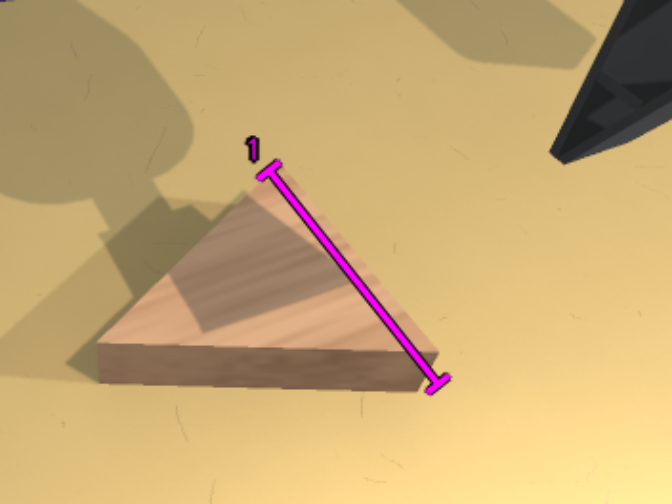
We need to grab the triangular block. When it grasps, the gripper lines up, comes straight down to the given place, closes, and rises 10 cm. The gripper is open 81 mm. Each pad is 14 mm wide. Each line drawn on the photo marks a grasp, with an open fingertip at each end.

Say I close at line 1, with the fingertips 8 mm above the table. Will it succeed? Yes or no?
Yes
